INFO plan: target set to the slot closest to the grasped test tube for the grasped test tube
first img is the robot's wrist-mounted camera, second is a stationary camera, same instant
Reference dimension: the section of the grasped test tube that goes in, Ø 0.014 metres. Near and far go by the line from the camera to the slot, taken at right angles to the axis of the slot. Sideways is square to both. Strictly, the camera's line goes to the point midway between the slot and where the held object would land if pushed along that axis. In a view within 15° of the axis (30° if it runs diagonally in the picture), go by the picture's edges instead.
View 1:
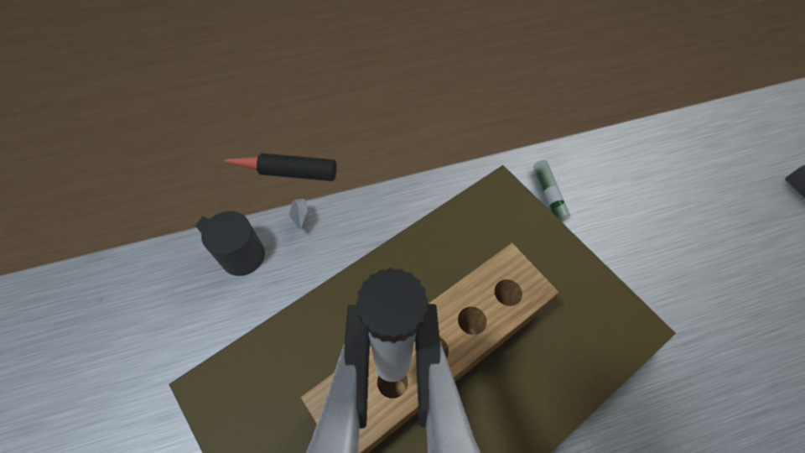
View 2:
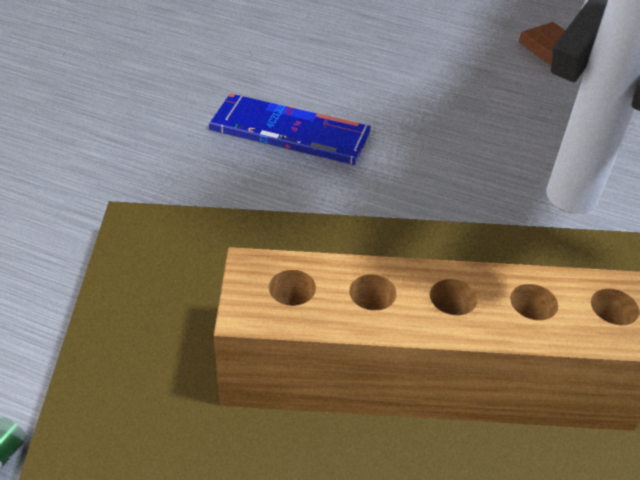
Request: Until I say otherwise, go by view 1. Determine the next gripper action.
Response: It's lined up and straight, so slide it straight in.
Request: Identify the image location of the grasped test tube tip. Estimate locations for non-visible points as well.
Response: (392, 363)
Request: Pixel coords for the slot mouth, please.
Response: (392, 382)
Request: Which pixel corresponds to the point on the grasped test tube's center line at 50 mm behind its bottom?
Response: (392, 329)
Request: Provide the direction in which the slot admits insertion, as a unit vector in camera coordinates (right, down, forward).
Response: [-0.02, 0.47, 0.88]
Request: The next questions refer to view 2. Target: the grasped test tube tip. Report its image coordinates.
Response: (571, 198)
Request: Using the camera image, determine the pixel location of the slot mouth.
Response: (534, 301)
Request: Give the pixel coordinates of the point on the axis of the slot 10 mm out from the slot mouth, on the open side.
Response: (541, 280)
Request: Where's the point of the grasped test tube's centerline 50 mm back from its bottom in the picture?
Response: (629, 38)
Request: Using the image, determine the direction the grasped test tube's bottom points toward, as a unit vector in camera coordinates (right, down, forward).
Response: [-0.04, 0.69, 0.72]
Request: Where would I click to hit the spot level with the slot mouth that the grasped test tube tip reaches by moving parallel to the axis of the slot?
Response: (534, 301)
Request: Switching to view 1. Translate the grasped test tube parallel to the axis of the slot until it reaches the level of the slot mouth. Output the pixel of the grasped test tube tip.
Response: (392, 382)
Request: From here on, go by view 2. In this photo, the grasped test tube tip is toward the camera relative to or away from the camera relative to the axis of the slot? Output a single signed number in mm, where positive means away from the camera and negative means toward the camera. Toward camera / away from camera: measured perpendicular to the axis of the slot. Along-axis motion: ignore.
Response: +0.1
